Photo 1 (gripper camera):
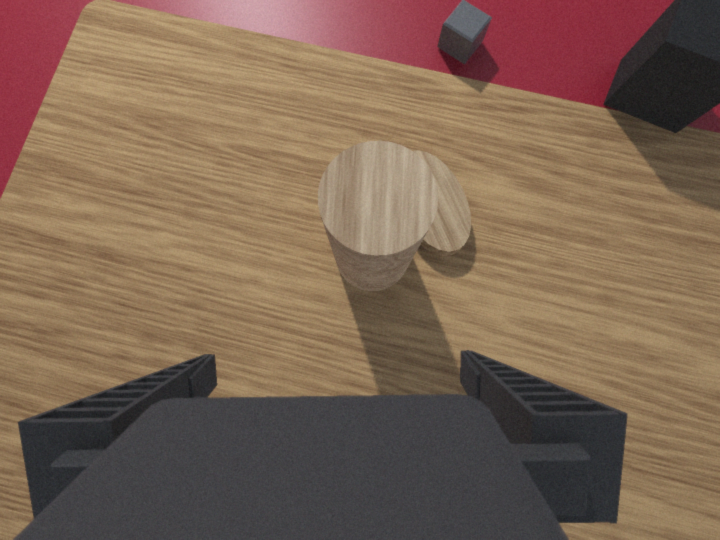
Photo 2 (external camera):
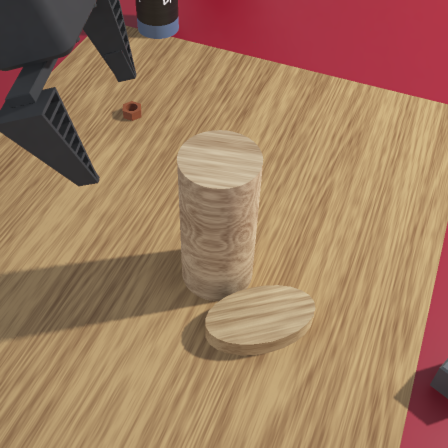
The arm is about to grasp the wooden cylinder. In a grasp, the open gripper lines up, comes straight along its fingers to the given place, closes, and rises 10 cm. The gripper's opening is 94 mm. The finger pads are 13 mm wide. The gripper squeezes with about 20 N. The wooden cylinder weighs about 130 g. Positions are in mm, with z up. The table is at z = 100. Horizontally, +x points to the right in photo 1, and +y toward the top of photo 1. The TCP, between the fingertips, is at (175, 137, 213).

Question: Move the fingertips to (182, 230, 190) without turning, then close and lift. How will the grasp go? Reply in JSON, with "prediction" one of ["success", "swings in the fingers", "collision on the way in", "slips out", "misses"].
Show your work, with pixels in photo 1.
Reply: Open fingertips: (258, 168) and (453, 165)
Their height above the table: 90 mm
Way in: clear.
The fingers overlap it by 24 mm from their tips.
Width at the pads: 46 mm
Once gripped, the pads press on it about 15° from head-on.
Weight: about 130 g
Center of mass: (374, 232)
The pads can hold that.
Answer: {"prediction": "success"}

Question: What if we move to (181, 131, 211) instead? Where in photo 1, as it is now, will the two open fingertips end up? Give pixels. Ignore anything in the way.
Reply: (231, 383) and (472, 380)

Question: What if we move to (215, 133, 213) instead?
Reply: (317, 379) and (563, 376)

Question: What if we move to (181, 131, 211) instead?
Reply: (231, 385) and (474, 382)

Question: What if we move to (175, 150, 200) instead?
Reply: (229, 335) and (451, 332)
